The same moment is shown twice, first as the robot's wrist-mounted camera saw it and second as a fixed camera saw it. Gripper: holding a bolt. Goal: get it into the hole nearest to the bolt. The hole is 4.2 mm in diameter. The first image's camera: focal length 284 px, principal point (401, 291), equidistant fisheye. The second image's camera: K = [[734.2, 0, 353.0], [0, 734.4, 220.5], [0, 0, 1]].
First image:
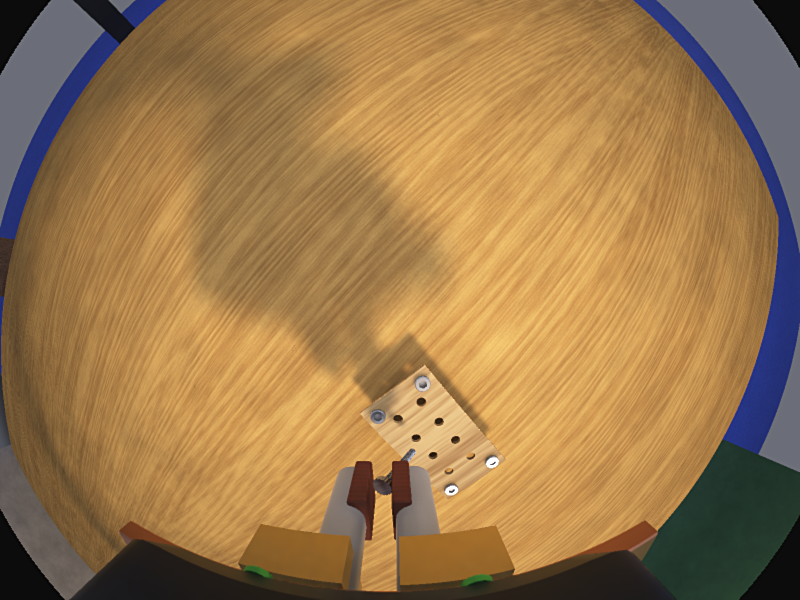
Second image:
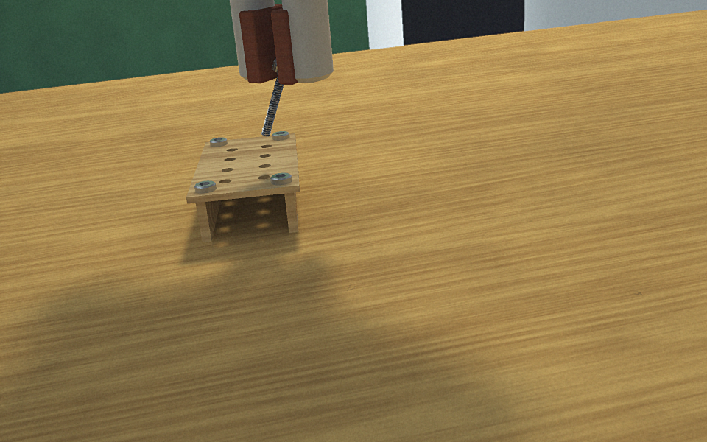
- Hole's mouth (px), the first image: (416, 438)
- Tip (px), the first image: (412, 451)
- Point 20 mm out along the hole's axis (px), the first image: (419, 462)
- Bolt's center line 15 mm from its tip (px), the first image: (396, 470)
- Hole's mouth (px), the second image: (264, 166)
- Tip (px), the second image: (265, 134)
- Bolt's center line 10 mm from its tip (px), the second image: (272, 108)
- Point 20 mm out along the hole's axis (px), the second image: (257, 107)
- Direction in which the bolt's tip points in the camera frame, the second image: [-0.30, 0.78, 0.55]
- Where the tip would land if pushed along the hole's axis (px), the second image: (269, 166)
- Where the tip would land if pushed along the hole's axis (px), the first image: (411, 438)

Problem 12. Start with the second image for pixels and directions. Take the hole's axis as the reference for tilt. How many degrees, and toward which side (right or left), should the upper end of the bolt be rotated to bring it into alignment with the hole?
19° to the left

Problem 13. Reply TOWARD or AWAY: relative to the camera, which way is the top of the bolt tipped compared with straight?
TOWARD

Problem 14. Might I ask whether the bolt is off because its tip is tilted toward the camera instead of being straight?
No

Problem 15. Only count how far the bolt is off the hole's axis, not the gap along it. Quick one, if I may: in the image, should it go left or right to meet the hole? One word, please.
left

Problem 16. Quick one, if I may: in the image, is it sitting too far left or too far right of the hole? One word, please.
right

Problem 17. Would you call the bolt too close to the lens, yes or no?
Yes

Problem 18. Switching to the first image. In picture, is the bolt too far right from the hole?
No

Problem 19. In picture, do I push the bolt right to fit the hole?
Yes
